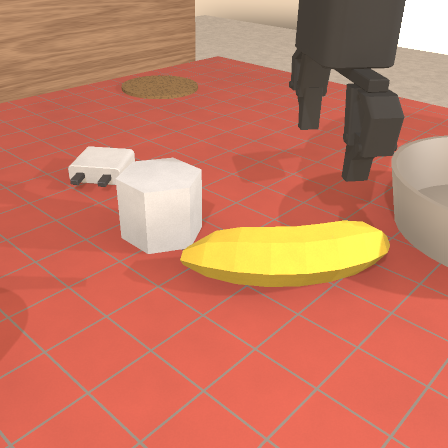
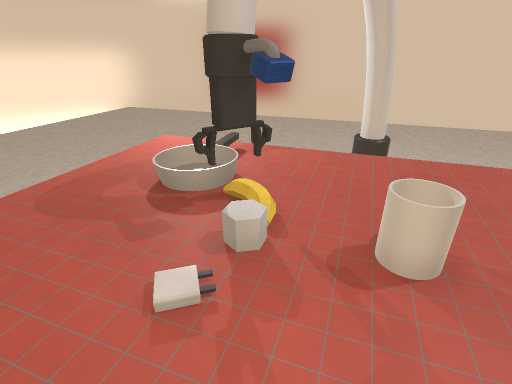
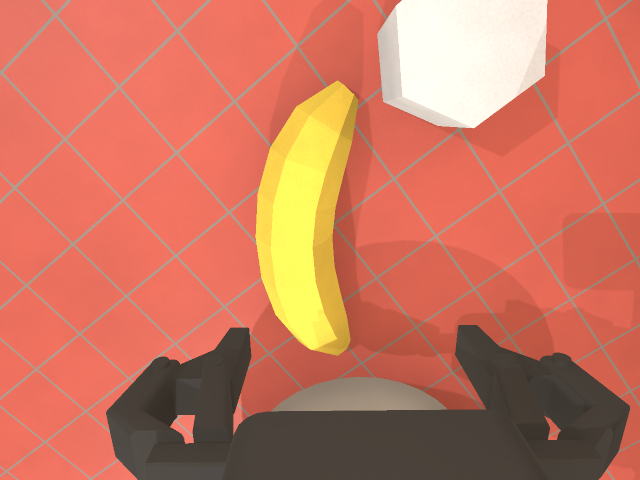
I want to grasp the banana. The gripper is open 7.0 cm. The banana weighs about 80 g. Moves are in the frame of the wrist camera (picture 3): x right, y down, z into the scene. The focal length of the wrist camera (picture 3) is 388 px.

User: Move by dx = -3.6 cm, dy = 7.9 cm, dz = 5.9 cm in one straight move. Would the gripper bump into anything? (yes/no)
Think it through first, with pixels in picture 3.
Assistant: Path of the gripper's tip: (353, 341) to (269, 471)
Height above the table: 7.2 cm to 3.9 cm
Nothing is in the way.
Answer: no

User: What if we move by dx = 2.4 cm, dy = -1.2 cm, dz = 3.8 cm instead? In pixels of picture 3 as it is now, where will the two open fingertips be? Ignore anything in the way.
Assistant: (321, 293) and (481, 291)

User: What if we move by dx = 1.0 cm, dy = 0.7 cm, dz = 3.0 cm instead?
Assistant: (287, 340) and (455, 339)
